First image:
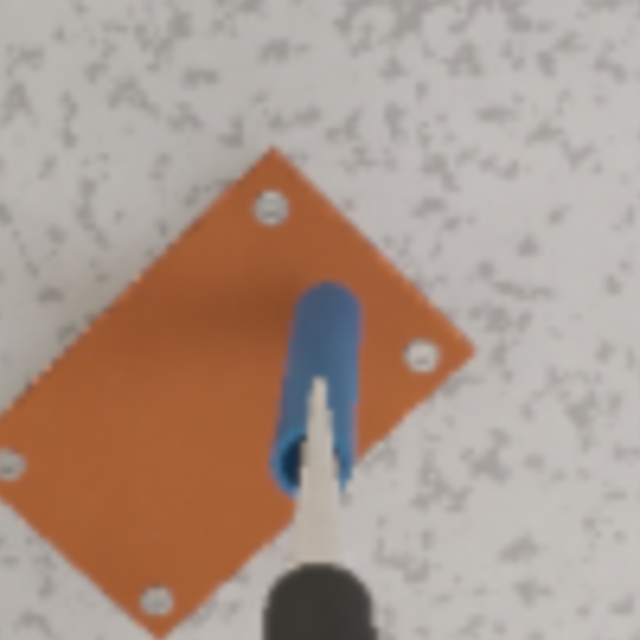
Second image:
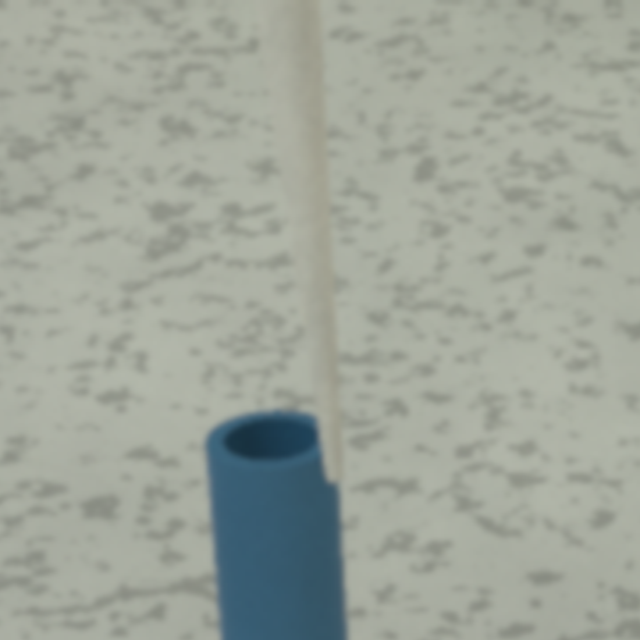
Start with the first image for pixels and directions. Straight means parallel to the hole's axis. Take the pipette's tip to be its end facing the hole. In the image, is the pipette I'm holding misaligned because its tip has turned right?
No
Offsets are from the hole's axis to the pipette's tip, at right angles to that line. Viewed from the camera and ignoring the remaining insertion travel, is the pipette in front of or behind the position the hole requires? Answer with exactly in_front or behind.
in_front
